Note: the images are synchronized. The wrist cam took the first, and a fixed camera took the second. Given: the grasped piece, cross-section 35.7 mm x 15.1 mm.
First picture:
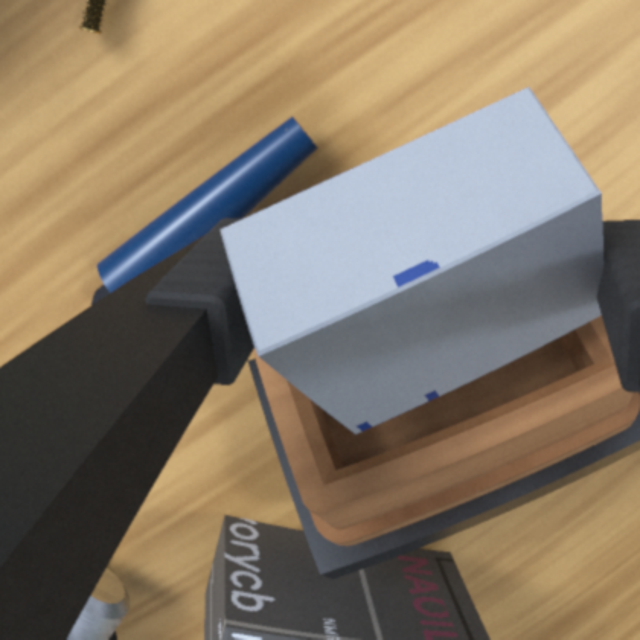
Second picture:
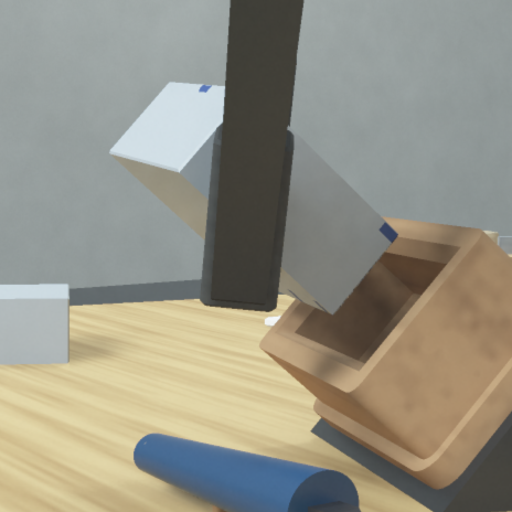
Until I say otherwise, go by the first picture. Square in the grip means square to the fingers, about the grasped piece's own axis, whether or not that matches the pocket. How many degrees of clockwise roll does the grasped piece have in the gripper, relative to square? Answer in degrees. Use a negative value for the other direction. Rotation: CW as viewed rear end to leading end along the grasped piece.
-25
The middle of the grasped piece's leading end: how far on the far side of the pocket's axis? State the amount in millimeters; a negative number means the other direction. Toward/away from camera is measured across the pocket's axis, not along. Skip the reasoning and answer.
+0.6
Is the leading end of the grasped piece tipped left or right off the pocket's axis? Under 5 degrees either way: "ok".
right
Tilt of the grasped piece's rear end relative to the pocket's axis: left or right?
left
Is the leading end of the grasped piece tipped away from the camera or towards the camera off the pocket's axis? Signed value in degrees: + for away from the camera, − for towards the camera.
+2
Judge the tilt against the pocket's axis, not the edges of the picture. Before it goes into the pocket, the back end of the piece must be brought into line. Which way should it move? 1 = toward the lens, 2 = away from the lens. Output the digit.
2
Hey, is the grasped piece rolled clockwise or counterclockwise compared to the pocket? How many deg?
counterclockwise, 1 degree
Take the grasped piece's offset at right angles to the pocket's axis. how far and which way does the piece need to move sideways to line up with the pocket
3.0 mm left
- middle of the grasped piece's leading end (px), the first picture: [457, 328]
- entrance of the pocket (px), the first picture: [440, 358]
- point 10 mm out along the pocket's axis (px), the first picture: [434, 330]
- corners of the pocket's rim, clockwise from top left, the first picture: [291, 350], [537, 255], [595, 359], [332, 467]
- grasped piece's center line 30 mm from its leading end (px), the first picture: [403, 220]
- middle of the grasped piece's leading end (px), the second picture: [317, 258]
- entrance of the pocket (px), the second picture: [359, 293]
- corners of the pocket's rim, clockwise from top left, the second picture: [356, 240], [446, 256], [363, 358], [285, 325]
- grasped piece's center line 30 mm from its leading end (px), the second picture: [180, 128]
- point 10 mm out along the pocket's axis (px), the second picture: [313, 251]
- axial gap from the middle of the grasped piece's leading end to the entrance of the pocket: 8.0 mm
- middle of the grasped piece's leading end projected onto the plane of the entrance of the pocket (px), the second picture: [353, 291]
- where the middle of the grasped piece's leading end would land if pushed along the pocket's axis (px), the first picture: [461, 350]
